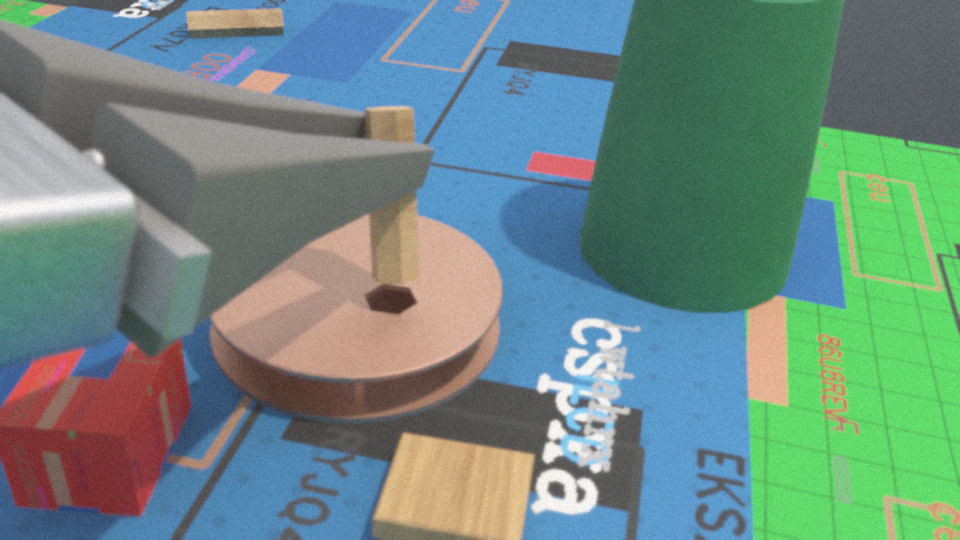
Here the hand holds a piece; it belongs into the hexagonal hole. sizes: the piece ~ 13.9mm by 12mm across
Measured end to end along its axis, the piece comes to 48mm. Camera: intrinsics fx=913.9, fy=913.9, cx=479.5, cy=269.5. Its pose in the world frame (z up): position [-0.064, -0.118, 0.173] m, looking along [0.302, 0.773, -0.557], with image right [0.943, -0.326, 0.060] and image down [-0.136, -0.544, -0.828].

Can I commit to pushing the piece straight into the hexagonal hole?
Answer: Not yet. Swing the piece's back end 3 deg to the right and 19 deg toward the viewer, pivoting on its lower end. Move the piece 1 mm to the left and 1 mm away from the viewer. Then guide it straight in.
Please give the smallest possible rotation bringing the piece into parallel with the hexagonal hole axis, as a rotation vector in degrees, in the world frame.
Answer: [19, -2, 0]
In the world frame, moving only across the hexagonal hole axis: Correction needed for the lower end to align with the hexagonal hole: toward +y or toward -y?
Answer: +y
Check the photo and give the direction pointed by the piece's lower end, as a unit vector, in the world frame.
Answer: [-0.04, -0.33, -0.94]
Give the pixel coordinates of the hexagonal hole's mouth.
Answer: [390, 298]
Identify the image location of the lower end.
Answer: [395, 278]
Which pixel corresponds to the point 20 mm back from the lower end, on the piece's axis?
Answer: [392, 209]
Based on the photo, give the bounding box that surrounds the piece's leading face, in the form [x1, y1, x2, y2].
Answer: [372, 272, 418, 284]
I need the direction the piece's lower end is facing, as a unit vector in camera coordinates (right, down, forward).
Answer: [0.01, 0.97, 0.26]
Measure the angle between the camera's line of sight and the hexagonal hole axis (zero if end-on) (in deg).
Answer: 54
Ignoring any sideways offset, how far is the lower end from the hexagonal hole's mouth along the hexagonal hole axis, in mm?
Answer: 8 mm
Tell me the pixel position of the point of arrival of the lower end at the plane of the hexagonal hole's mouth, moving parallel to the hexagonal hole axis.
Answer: [395, 300]
